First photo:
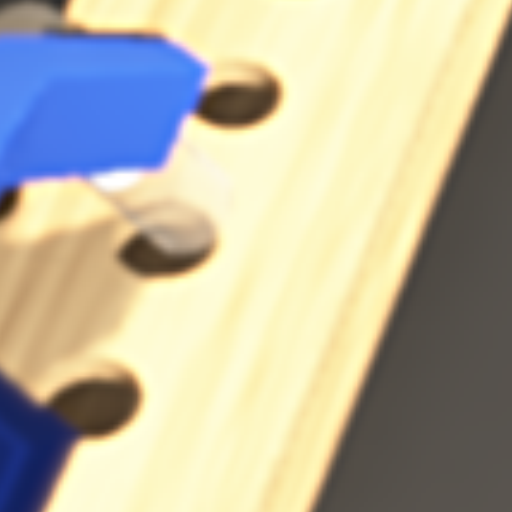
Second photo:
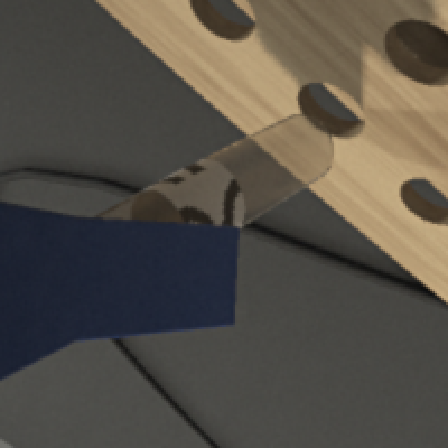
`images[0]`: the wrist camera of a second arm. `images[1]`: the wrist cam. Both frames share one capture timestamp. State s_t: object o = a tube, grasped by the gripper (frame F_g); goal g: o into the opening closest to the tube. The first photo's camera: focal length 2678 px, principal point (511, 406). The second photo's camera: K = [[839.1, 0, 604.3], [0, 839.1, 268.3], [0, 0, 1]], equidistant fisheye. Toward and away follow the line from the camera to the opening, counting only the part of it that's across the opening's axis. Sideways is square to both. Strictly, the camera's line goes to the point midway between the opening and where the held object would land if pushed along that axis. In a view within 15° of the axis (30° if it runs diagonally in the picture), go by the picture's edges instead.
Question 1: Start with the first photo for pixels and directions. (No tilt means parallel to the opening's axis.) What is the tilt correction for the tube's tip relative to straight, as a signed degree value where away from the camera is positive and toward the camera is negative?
-18°
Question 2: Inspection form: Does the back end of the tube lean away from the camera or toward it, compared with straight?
The back end leans 18° toward the camera.
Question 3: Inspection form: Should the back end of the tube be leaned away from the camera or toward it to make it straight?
The back end should be leaned 18° away from the camera.
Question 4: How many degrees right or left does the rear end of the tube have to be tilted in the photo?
20° right.
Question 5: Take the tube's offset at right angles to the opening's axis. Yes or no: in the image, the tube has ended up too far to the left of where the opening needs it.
No
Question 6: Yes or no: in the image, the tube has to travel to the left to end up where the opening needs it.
Yes
